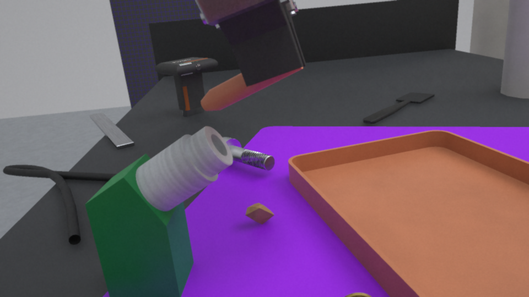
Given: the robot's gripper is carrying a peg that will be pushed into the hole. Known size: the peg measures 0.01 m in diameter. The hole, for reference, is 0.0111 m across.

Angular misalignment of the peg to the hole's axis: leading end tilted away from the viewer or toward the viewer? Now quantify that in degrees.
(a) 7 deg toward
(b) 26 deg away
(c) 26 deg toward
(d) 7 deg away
d
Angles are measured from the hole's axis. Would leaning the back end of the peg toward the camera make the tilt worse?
Yes
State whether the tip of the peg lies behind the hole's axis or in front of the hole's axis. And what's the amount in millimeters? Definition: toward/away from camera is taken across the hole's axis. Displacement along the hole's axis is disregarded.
behind, 8 mm
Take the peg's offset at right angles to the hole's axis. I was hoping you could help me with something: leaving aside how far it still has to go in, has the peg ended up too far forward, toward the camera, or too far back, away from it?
back
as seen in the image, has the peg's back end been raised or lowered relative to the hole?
it's been lowered.
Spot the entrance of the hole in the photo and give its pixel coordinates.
[219, 145]
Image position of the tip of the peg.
[204, 105]
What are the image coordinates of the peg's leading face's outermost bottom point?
[207, 110]
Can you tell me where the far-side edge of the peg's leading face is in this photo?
[206, 104]
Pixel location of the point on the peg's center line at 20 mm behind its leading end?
[242, 85]
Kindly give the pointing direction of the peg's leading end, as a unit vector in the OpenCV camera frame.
[-0.86, 0.38, 0.35]
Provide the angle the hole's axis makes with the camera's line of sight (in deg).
71 deg
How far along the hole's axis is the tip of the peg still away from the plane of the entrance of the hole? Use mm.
2 mm
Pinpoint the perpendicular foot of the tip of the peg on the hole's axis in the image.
[223, 142]
